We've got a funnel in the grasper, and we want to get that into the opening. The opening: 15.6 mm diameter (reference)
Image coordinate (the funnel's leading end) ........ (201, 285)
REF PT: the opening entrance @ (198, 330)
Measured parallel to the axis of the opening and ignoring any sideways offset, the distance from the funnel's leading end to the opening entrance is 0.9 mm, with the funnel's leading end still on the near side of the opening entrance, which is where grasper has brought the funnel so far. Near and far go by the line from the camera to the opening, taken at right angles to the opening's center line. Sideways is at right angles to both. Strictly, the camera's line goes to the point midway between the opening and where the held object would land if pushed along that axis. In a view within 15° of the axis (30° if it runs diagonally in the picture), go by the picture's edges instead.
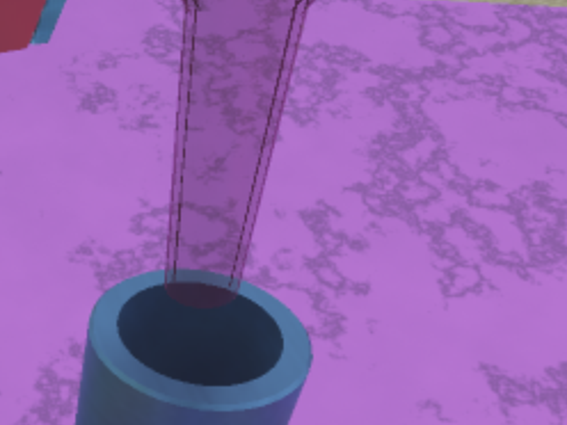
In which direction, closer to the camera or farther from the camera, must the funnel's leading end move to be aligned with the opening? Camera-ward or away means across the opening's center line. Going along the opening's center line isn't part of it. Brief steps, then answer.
Leading end at (201, 285), opening at (198, 330)
Gap along the axis ≈ 0.9 mm
Pushed straight in, it lands at (199, 292)
Its miss has a component of 37.3 px farther from the camera
Scale that way ≈ 6.17 px/mm
Offset = 37.3 / 6.17 = 6.0 mm
Final answer: closer
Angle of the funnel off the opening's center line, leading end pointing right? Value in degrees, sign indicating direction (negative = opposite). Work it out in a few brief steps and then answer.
Leading end at (201, 285)
20 mm back along its center line: (230, 96)
If it were straight, that would be at (248, 92)
The difference has a component of 16.4 px left
At about 12.5 px/mm, that's 16.4 / 12.5 = 1.3 mm
Its tail end leans asin(1.3 / 20) = 4° that way, so its leading end points right
Final answer: +4
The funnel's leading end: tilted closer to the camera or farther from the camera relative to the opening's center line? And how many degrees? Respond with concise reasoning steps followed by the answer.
If it were straight, the funnel would be seen about 55° from end-on
It's seen about 52° from end-on
Its tail end leans 55 - 52 = 3° closer to the camera, so its leading end points farther from the camera
Final answer: farther, 3 degrees
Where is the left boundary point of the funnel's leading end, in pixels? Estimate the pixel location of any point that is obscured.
(164, 279)
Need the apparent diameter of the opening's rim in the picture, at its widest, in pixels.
168 px
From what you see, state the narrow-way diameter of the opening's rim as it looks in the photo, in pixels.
101 px
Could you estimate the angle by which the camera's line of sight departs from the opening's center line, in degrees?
52 degrees
